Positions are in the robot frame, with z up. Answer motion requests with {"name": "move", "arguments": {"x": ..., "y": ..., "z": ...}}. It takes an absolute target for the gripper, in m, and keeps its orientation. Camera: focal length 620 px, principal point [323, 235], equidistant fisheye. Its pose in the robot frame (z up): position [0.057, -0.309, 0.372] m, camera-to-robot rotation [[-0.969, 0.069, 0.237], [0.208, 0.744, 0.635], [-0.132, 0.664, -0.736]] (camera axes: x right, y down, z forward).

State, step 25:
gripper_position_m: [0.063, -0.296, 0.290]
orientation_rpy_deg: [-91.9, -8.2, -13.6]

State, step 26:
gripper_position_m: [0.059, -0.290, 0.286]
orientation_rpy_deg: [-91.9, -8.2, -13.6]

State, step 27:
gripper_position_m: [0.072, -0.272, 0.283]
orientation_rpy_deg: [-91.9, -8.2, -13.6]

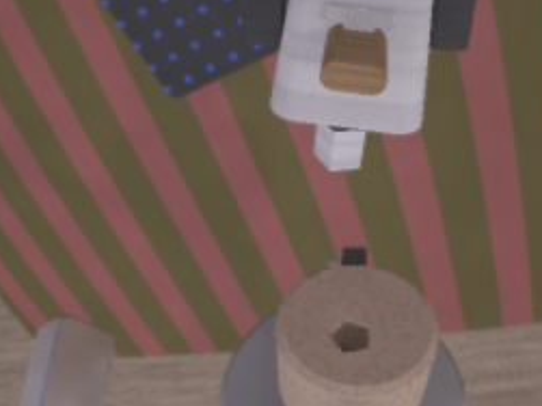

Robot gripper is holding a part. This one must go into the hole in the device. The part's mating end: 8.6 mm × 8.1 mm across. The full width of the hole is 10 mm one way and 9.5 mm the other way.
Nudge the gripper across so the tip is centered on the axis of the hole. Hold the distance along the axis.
{"name": "move", "arguments": {"x": 0.067, "y": -0.271, "z": 0.279}}
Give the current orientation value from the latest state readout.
[-91.9, -8.2, -13.6]
